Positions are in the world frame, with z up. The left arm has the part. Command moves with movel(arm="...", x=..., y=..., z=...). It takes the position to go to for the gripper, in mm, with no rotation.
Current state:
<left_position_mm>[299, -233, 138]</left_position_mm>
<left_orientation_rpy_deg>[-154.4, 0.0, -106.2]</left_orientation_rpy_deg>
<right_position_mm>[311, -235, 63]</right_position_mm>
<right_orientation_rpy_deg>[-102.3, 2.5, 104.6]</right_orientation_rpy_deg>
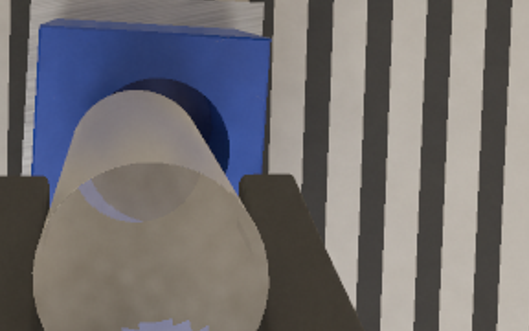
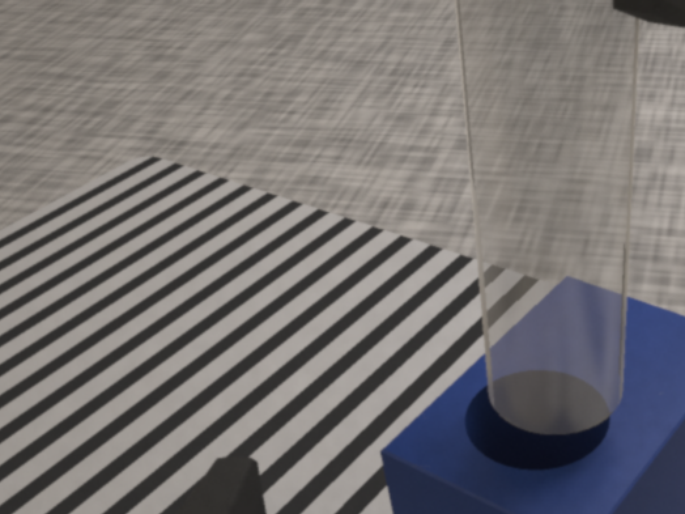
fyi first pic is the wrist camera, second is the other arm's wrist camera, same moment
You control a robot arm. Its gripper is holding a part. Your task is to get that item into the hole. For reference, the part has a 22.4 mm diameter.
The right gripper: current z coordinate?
63

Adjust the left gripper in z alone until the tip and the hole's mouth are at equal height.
movel(arm="left", x=299, y=-233, z=130)
